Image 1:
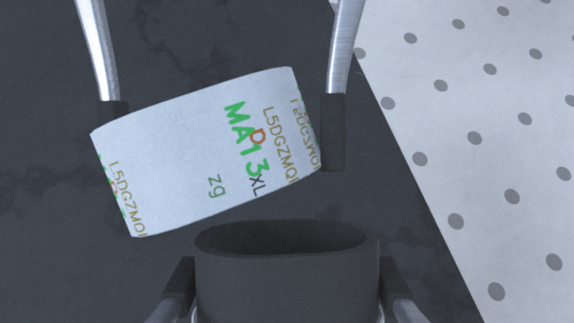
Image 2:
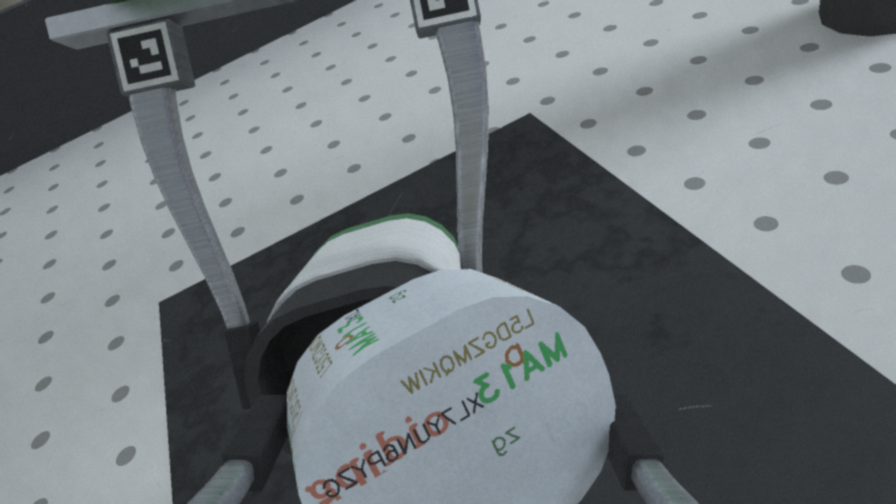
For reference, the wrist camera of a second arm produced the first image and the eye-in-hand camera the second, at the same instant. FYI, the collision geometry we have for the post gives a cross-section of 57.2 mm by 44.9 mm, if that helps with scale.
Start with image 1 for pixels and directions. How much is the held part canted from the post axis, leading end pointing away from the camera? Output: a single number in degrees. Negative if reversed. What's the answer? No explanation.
0
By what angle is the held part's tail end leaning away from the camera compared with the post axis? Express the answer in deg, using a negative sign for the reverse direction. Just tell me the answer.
0
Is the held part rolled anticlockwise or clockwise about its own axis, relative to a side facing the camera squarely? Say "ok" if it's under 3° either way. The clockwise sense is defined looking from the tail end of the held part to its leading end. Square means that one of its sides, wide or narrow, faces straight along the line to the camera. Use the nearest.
ok
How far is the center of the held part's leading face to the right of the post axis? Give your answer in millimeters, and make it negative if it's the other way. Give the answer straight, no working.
-17.4
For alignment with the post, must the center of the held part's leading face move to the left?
no
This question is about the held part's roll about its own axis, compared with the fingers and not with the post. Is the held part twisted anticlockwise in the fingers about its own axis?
yes
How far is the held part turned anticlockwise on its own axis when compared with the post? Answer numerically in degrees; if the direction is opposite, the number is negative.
7
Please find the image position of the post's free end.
(286, 234)
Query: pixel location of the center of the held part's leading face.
(230, 194)
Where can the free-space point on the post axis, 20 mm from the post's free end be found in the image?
(285, 172)
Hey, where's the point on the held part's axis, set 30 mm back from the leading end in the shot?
(196, 103)
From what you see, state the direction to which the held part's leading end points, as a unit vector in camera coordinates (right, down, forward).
[0.33, 0.94, 0.11]
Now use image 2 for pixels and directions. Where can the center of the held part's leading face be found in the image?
(424, 389)
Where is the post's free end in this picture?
(358, 379)
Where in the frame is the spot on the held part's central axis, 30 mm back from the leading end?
(469, 445)
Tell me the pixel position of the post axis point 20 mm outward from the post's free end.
(346, 419)
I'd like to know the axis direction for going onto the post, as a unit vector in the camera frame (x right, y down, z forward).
[-0.01, -0.24, 0.97]
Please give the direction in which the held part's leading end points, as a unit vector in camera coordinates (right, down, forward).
[-0.31, -0.14, 0.94]
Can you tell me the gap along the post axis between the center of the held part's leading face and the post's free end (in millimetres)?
13.3 mm
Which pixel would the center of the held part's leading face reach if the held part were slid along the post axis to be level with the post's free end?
(425, 364)
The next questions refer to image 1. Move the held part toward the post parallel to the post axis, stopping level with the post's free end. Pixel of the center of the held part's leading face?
(231, 235)
